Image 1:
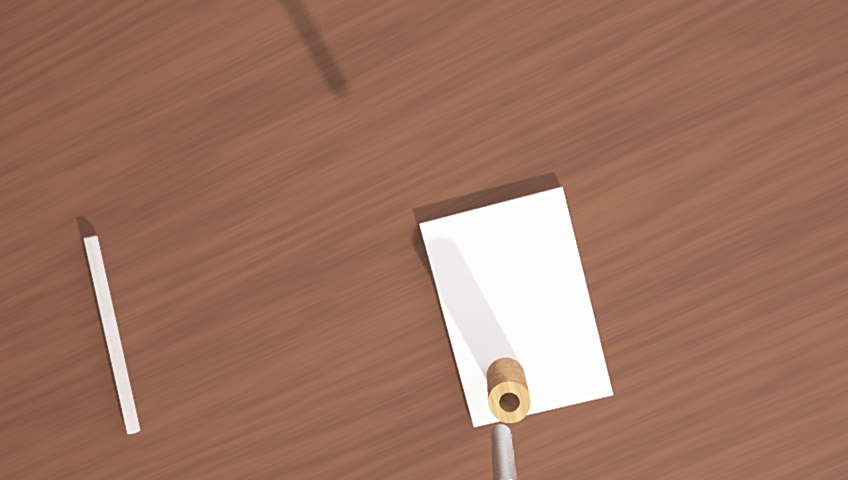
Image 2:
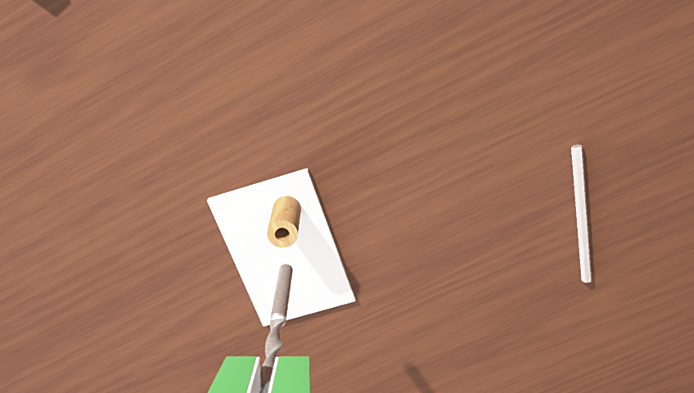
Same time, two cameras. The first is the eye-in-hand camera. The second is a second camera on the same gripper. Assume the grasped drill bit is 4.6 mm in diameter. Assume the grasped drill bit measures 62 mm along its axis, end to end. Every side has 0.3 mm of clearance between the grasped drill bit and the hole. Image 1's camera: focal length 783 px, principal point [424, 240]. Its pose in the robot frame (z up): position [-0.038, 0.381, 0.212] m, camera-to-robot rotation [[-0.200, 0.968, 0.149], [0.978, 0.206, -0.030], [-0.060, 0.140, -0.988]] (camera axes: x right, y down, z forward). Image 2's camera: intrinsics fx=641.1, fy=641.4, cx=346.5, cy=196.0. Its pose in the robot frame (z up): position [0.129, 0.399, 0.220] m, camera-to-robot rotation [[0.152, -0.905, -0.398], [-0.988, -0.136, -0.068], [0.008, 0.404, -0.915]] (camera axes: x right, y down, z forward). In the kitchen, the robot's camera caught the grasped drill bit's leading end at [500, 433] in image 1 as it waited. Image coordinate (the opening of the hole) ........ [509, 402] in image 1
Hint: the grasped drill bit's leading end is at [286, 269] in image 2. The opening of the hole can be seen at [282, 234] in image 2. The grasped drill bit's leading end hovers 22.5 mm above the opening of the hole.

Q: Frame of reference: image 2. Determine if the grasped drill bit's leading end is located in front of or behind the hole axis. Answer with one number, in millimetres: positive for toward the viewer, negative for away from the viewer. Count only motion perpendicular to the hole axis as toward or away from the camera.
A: -0.1

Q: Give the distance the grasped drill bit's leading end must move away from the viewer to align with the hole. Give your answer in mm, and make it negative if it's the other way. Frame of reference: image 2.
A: -0.1

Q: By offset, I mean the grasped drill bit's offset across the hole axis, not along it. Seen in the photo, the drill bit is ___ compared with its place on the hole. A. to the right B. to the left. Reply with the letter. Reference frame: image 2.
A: A
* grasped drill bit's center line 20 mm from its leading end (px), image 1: [504, 472]
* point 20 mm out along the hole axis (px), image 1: [513, 433]
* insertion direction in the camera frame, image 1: [0.06, -0.14, 0.99]
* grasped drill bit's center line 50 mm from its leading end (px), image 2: [269, 374]
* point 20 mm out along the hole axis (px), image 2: [276, 263]
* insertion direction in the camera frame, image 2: [-0.01, -0.40, 0.91]
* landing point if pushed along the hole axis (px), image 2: [291, 236]
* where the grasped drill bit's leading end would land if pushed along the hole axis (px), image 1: [497, 398]
